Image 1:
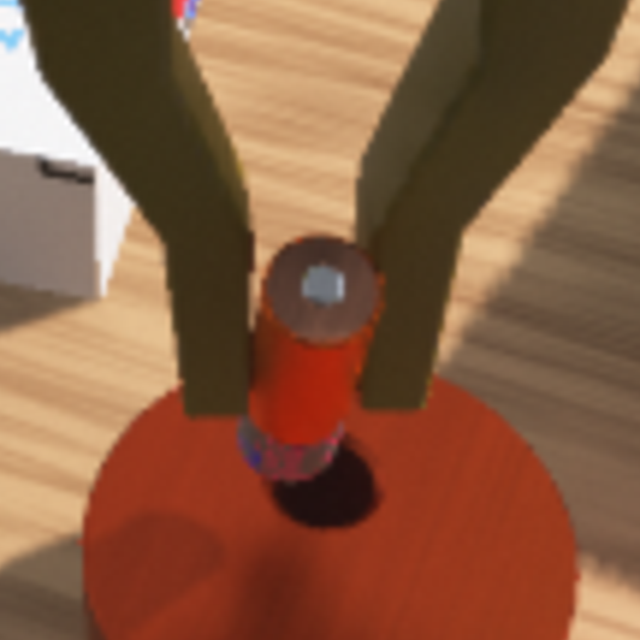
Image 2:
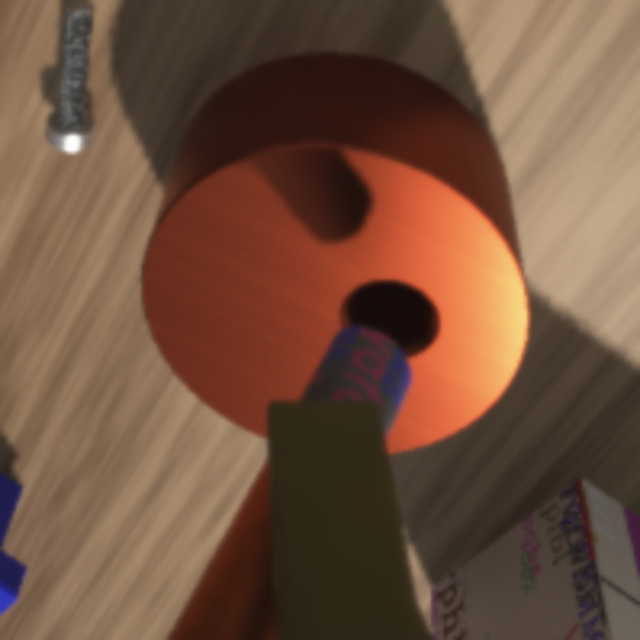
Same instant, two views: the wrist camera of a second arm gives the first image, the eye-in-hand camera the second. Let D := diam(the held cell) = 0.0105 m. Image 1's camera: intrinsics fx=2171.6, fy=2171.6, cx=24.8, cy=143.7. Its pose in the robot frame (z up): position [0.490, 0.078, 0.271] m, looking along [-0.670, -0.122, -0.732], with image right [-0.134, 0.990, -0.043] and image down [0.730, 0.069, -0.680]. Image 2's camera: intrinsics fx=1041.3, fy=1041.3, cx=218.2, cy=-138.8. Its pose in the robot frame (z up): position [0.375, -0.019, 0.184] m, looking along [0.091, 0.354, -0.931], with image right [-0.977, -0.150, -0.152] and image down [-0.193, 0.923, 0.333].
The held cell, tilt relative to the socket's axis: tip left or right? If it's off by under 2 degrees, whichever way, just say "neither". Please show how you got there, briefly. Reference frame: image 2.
Tip at [371, 360]
30 mm back along its center line: [267, 571]
If it were straight, that would be at [366, 604]
The difference has a component of 101.4 px left
At about 10.39 px/mm, that's 101.4 / 10.39 = 9.8 mm
Its tail end leans asin(9.8 / 30) = 19° that way, so its tip points right
So: Right

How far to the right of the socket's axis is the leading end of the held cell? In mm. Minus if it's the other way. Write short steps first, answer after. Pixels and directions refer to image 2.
Tip at [371, 360], socket at [389, 320]
Gap along the axis ≈ 12.2 mm
Pushed straight in, it lands at [373, 289]
Its miss has a component of 17.1 px left
Scale that way ≈ 7.57 px/mm
Offset = 17.1 / 7.57 = 2.3 mm
So: -2.3

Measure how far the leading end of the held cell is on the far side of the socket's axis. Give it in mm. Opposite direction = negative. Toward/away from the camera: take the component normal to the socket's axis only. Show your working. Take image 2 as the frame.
Image 2: tip at [371, 360], socket at [389, 320]
Image 1: tip at [286, 433], socket at [323, 478]
Let g be the gap along the axis, d the offset away from image 2's camera, and s the offset to the right in image 2
s ≈ -2.3 mm
In image 2 it looks 4.7 mm out along the axis: 0.68 g + 0.73 d + 0.01 s = 4.7
In image 1 it looks -4.2 mm across the axis (right is positive): 0.97 d - 0.24 s = -4.2
Solving: g = 12.2 mm, d = -4.9 mm
So: -4.9
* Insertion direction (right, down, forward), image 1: [0.04, 0.68, 0.73]
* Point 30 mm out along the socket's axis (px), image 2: [390, 526]
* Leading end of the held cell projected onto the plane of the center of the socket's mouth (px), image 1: [281, 499]
